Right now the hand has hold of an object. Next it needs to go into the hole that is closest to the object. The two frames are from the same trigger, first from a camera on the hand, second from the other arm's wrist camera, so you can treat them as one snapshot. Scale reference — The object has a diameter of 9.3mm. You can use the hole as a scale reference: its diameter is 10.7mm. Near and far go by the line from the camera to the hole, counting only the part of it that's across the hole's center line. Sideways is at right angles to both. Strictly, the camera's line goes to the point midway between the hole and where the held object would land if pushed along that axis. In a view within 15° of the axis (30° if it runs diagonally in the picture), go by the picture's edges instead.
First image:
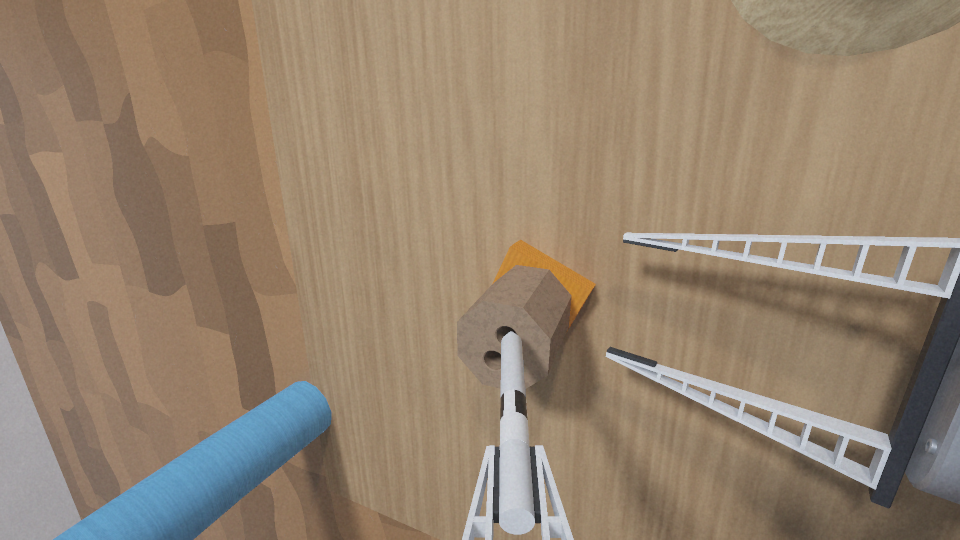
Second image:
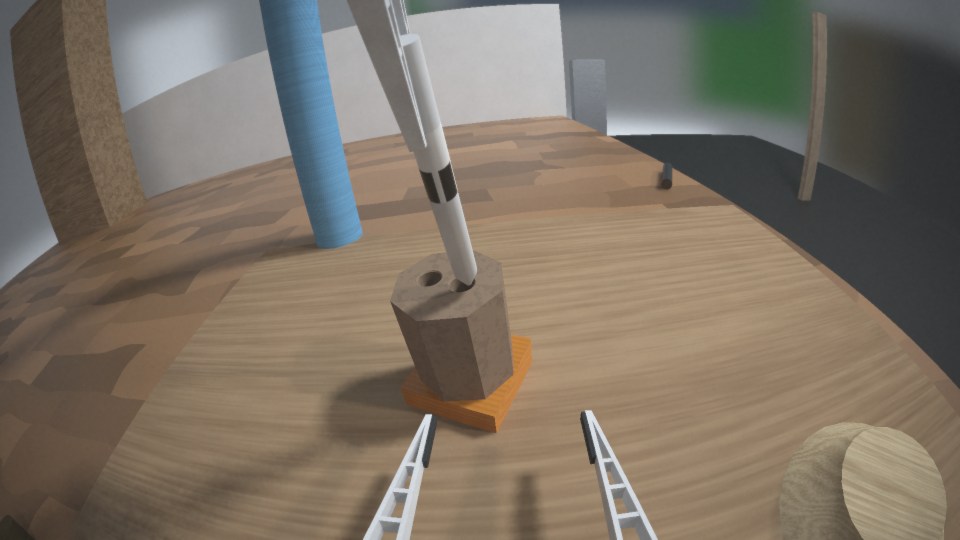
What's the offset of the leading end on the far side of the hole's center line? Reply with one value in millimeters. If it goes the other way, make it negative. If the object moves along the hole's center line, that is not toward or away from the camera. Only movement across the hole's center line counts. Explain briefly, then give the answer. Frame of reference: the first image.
The first image: leading end at x=511, y=333, hole at x=506, y=337
The second image: leading end at x=468, y=283, hole at x=461, y=283
Let g be the gap along the axis, d the offset away from the first image's camera, and s the offset to the right in the first image
s ≈ 1.0 mm
In the first image it looks -2.7 mm out along the axis: 0.55 g + 0.83 d = -2.7
In the second image it looks -0.5 mm out along the axis: 0.81 g + 0.37 d - 0.47 s = -0.5
Solving: g = 2.1 mm, d = -4.6 mm
Final answer: -4.6
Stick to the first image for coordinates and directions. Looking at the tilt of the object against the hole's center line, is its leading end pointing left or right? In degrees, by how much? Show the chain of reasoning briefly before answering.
Leading end at x=511, y=333
50 mm back along its center line: x=513, y=401
If it were straight, that would be at x=470, y=395
The difference has a component of 38.8 px right
At about 2.78 px/mm, that's 38.8 / 2.78 = 14.0 mm
Its rear end leans asin(14.0 / 50) = 16° that way, so its leading end points left
Final answer: left, 16 degrees
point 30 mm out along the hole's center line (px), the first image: x=484, y=370
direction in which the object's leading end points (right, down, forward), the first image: [0.05, -0.36, 0.93]
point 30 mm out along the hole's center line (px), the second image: x=448, y=219
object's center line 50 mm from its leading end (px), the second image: x=442, y=191
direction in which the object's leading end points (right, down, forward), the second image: [0.14, 0.58, 0.80]
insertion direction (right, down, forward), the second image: [0.14, 0.81, 0.57]
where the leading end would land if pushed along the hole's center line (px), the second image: x=469, y=286
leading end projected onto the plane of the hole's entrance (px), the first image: x=512, y=331
